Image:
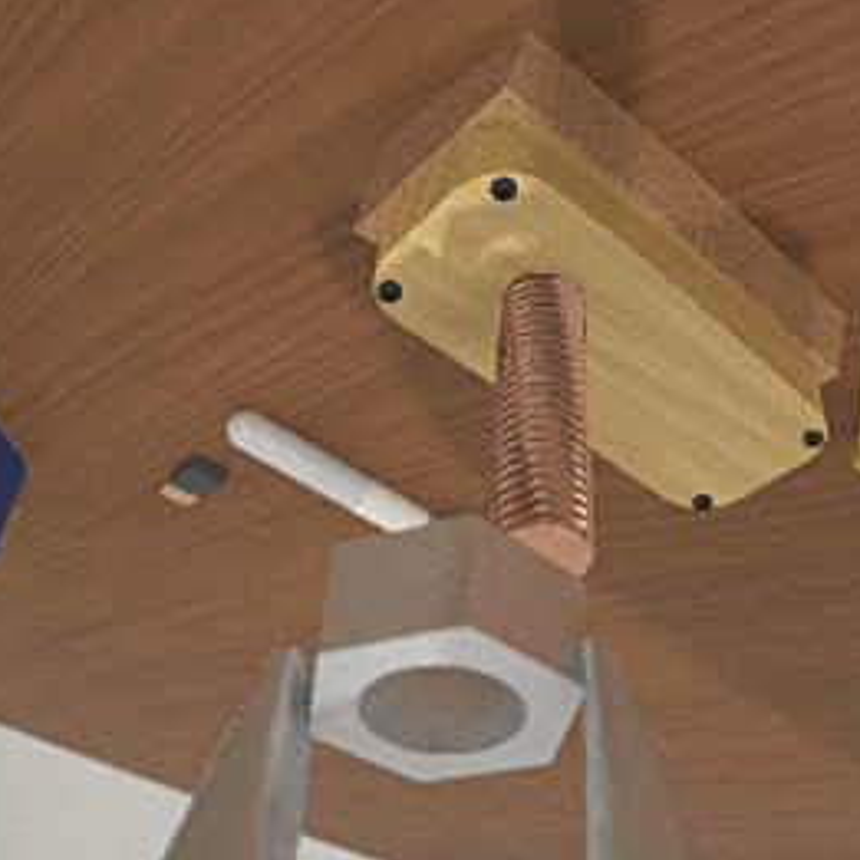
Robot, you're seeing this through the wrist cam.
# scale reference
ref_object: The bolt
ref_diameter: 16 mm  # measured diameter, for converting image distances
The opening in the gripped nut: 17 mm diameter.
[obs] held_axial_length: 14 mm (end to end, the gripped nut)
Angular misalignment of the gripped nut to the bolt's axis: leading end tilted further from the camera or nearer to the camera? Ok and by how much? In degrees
2° further
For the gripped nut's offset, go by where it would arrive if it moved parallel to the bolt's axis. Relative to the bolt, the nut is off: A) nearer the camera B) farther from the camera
A
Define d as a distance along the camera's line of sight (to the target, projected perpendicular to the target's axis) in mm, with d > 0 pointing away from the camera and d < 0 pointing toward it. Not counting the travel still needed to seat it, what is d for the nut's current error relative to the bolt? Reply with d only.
-34.1
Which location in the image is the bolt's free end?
(541, 559)
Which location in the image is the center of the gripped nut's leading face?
(448, 603)
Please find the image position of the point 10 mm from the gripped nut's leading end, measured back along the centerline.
(443, 682)
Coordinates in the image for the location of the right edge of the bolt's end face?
(590, 560)
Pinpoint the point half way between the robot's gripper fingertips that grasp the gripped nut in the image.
(444, 666)
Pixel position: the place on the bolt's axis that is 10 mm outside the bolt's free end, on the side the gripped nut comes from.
(541, 615)
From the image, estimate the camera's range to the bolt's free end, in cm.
16.3 cm
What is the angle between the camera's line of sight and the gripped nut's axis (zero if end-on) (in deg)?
53
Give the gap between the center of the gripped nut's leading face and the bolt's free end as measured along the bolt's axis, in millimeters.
32.1
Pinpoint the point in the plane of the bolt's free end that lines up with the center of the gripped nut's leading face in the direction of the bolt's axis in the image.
(461, 391)
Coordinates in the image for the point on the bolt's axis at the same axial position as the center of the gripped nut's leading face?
(542, 753)
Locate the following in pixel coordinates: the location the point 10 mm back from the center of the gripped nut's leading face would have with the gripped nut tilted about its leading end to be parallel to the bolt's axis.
(444, 684)
